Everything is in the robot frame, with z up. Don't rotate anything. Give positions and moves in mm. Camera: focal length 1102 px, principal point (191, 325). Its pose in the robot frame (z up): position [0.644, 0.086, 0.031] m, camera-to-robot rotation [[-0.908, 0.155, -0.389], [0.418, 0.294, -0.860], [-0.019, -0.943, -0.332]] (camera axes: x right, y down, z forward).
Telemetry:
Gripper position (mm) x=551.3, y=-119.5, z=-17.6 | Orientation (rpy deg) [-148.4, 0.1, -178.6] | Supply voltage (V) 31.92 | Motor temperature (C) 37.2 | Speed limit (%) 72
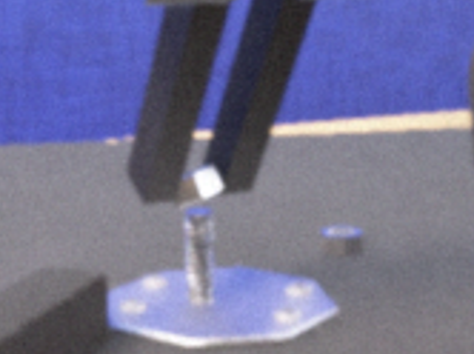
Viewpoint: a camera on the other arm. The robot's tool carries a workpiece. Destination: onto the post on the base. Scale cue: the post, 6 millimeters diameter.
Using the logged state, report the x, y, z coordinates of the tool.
x=551.3, y=-119.5, z=-17.6
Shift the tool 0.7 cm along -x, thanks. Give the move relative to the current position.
x=-7.0, y=0.0, z=0.0
